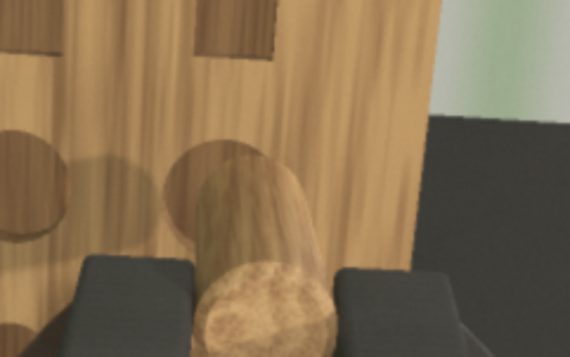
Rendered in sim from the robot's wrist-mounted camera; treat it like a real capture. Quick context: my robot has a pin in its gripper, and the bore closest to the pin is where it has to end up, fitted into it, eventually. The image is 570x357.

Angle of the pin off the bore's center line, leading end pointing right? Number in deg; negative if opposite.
-1
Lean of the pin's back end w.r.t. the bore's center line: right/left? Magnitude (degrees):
1 deg right
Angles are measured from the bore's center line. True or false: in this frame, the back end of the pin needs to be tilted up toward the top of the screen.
True
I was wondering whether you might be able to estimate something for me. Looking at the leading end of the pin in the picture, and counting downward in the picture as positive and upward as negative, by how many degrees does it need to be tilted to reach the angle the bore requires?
+3°
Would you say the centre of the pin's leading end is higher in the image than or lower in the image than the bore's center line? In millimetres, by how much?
2.0 mm higher
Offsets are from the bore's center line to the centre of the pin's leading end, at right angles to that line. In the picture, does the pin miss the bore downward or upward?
It misses upward in the picture.
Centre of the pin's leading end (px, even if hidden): [250, 206]
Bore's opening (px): [223, 200]
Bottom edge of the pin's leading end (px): [249, 249]
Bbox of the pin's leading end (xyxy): [205, 162, 295, 249]
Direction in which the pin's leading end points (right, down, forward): [0.02, -0.38, 0.92]
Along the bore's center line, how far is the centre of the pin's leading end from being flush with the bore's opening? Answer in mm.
Hard to tell when looking along the axis: probably 2 to 18 mm. A side view would help.
